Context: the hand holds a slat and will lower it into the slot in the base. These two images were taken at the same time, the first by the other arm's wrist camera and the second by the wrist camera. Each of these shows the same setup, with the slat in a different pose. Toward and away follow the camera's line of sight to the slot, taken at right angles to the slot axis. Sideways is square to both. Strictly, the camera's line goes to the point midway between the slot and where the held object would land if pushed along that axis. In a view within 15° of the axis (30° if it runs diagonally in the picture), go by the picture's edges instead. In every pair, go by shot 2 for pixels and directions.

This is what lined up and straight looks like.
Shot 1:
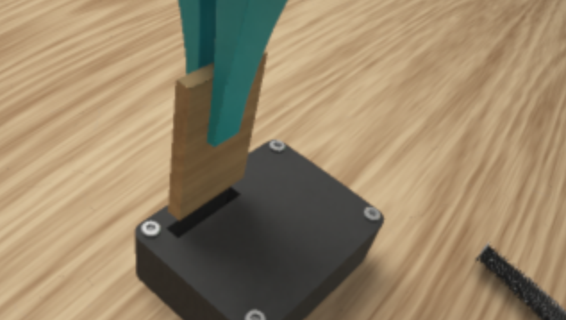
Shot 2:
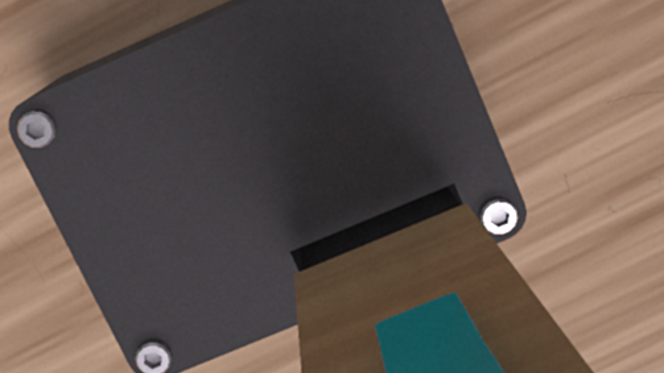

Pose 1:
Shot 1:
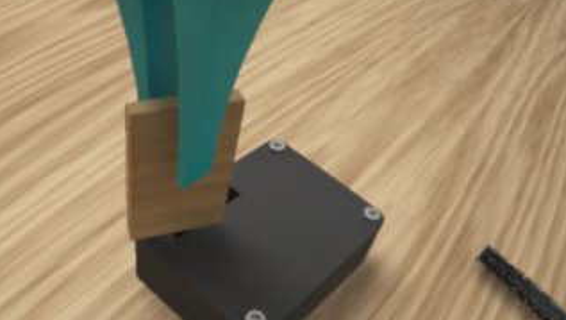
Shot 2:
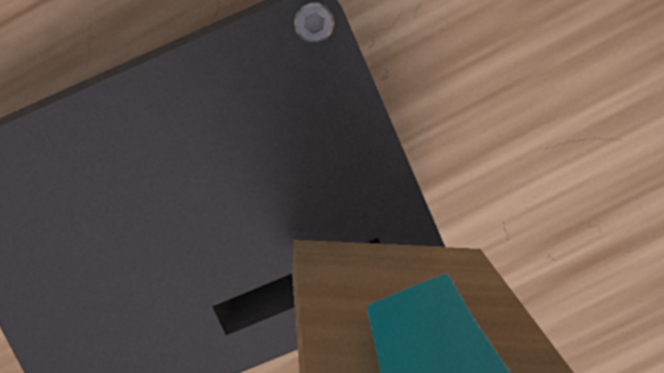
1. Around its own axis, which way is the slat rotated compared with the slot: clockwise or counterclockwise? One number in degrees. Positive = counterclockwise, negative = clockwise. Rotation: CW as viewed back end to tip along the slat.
-26.5
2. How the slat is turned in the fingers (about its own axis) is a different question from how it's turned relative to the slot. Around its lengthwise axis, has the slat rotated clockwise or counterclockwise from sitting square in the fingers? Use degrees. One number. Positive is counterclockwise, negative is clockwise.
-26.5
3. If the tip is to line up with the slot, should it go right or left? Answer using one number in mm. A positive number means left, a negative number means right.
15.8
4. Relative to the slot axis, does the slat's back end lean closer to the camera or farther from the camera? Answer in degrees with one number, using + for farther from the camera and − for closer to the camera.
-1.6
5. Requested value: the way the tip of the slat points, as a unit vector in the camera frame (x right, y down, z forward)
[0.01, -0.12, 0.99]
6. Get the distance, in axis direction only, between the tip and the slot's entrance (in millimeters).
4.8 mm

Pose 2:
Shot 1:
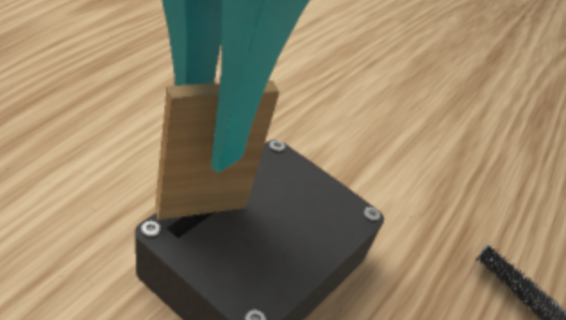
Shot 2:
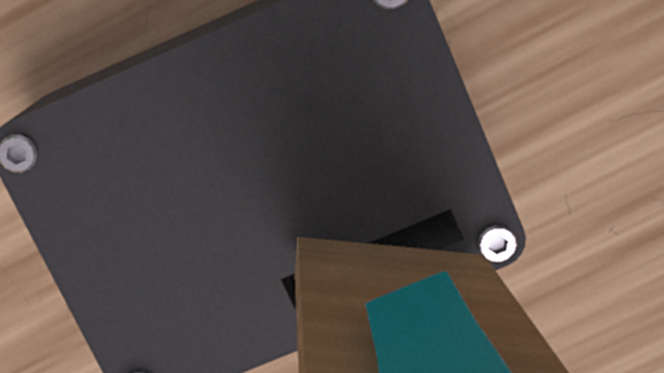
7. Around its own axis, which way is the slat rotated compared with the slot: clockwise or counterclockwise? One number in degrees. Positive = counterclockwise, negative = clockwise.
-29.1
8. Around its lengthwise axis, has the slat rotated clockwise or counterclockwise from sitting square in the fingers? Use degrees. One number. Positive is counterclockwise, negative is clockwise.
-29.1
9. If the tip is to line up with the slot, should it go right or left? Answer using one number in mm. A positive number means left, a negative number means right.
2.8
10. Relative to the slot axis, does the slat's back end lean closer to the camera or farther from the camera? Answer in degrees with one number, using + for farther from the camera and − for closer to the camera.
-3.4
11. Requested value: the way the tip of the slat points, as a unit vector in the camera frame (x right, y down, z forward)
[0.03, -0.11, 0.99]
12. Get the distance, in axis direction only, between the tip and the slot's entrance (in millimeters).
3.6 mm
